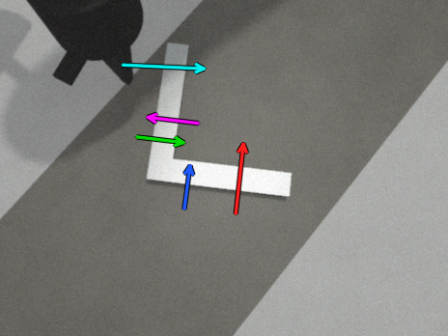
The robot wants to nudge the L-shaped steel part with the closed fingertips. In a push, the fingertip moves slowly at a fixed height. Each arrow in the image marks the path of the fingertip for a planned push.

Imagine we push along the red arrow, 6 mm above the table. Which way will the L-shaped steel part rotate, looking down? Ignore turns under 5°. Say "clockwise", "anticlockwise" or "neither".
anticlockwise
